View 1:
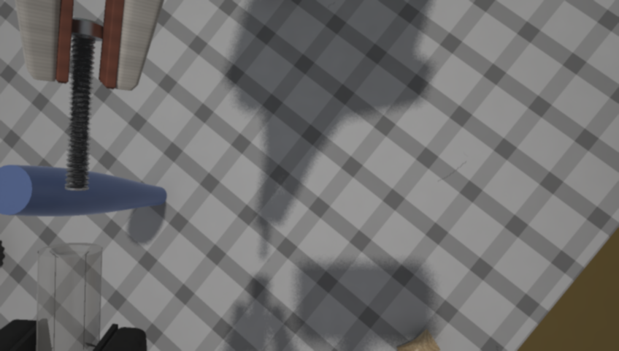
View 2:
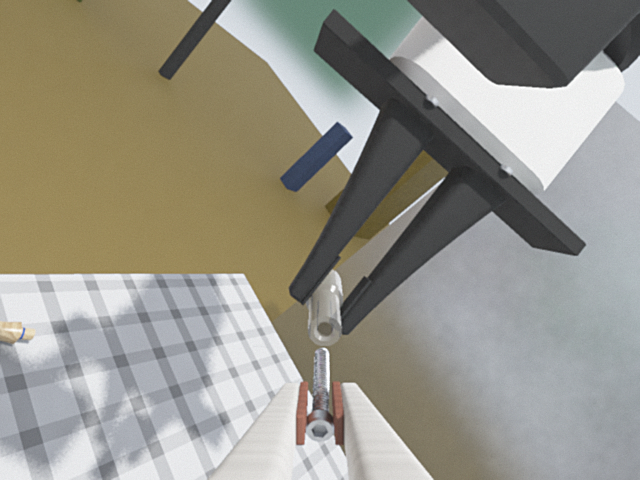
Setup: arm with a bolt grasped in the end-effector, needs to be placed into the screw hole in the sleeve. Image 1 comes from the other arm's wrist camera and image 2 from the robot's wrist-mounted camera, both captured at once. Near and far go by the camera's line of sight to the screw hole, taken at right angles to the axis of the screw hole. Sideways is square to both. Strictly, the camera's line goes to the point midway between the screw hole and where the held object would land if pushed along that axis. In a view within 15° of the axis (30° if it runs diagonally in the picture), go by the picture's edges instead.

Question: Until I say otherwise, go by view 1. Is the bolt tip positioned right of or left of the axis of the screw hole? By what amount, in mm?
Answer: Right, 0.7 mm
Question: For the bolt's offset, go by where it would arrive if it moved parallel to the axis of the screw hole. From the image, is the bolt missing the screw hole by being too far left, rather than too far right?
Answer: No
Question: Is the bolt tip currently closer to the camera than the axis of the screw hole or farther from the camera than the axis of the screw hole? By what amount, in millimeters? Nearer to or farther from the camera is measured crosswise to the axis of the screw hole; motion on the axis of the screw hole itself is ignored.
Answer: Farther, 1.0 mm
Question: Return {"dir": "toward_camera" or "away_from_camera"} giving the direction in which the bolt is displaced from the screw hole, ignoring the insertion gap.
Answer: {"dir": "away_from_camera"}
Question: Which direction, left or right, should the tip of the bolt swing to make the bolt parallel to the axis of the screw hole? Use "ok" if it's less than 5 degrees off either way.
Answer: ok
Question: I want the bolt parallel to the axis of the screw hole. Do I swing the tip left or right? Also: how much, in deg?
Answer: Right, 1 degree
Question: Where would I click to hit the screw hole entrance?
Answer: [71, 249]
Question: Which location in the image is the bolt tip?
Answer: [76, 189]
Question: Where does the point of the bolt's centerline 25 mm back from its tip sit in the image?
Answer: [83, 49]
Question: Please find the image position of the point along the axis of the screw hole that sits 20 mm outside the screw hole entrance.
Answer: [73, 139]
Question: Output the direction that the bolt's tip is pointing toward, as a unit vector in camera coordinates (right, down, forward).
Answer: [-0.09, 0.99, 0.09]
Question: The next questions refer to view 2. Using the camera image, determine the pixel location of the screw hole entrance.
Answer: [324, 331]
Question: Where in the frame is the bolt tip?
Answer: [321, 353]
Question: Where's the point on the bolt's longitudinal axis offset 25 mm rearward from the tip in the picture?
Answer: [320, 415]
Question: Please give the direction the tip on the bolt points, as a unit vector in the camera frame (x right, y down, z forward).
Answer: [0.02, -0.26, 0.96]
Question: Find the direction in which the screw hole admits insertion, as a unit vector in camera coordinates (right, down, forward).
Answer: [0.00, -0.28, 0.96]
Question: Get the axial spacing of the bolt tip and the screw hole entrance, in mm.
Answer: 11.0 mm
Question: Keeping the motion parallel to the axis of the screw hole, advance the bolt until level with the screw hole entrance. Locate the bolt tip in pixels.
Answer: [321, 333]
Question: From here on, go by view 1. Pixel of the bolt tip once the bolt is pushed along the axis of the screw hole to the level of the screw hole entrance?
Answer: [75, 248]
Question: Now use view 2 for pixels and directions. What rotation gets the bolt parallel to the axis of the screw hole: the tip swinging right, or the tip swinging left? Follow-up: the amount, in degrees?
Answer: Left, 1 degree
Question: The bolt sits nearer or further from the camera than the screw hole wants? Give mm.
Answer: Further, 0.8 mm.
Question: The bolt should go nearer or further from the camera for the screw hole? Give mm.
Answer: Nearer, 0.8 mm.
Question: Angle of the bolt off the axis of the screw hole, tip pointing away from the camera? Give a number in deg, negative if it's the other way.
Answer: 1
